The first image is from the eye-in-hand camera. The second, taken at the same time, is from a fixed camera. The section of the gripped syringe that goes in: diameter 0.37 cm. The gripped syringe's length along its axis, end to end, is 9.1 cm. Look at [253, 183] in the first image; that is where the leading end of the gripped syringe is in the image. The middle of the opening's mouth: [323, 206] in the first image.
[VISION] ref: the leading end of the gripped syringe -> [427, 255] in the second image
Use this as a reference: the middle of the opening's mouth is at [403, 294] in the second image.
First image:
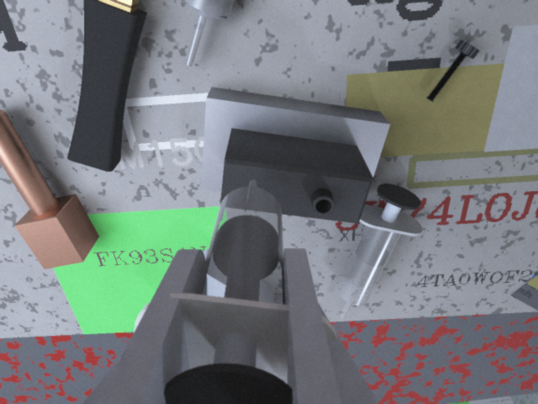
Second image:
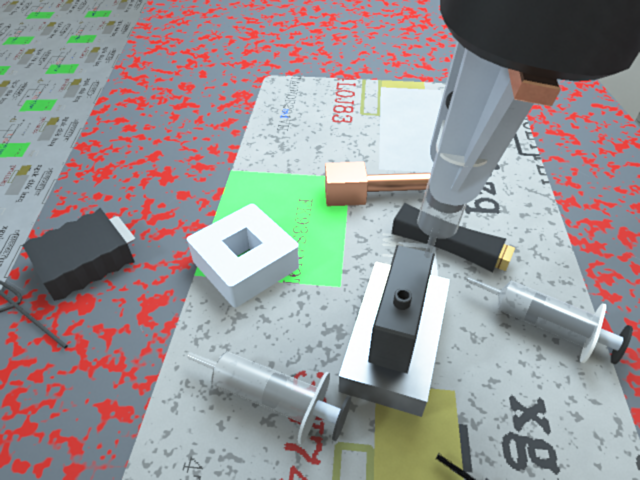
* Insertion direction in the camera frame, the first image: [0.00, -0.52, 0.86]
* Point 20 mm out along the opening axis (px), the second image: [408, 268]
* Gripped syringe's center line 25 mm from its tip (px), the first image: [250, 217]
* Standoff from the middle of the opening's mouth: 2 mm
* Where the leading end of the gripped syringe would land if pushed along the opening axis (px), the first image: [253, 181]

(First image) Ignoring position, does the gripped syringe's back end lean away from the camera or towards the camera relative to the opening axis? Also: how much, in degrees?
3 degrees towards

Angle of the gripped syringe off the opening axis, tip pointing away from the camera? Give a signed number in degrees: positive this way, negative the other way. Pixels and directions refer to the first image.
3
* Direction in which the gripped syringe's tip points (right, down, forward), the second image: [-0.06, 0.70, 0.71]
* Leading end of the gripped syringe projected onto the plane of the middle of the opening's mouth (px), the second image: [426, 257]

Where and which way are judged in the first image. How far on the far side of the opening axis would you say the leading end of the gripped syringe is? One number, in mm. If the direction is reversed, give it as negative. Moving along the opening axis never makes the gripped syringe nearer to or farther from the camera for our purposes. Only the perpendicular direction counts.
-14

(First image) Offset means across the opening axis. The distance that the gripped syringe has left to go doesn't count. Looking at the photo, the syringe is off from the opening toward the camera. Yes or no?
Yes
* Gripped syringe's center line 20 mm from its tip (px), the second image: [435, 229]
